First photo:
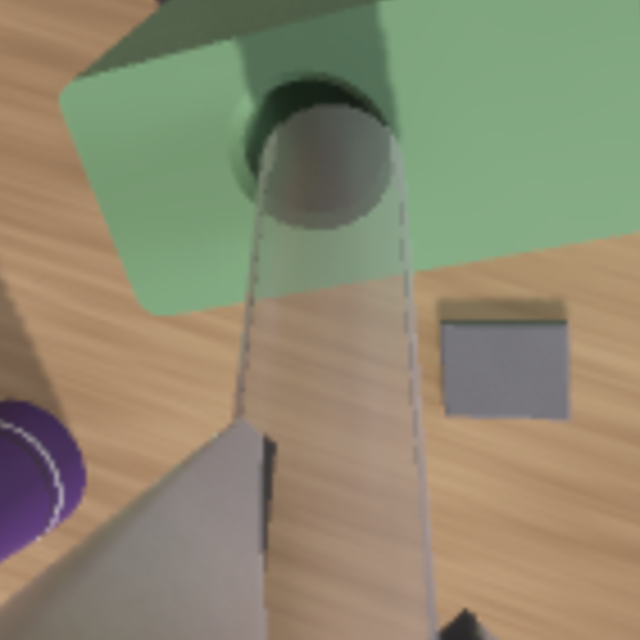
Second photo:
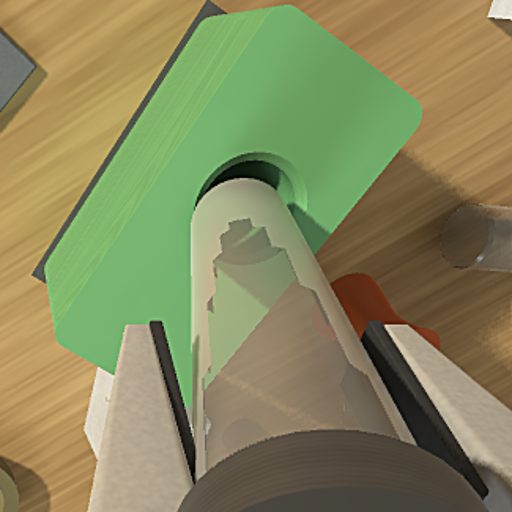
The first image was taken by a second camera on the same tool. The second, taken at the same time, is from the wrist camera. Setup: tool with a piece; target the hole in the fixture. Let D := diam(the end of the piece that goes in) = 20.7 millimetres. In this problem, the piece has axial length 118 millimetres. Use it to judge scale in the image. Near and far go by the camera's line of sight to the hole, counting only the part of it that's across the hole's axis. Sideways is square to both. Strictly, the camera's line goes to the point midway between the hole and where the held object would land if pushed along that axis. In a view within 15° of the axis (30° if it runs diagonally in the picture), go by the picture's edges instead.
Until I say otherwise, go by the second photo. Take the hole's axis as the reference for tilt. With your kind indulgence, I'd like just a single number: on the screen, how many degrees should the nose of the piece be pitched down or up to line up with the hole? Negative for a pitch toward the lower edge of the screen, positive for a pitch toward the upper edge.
-2°
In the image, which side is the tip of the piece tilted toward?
Right
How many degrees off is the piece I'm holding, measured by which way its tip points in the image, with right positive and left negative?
13°
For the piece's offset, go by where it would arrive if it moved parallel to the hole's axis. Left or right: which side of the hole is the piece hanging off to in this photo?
left
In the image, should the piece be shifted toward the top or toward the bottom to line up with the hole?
Toward the top
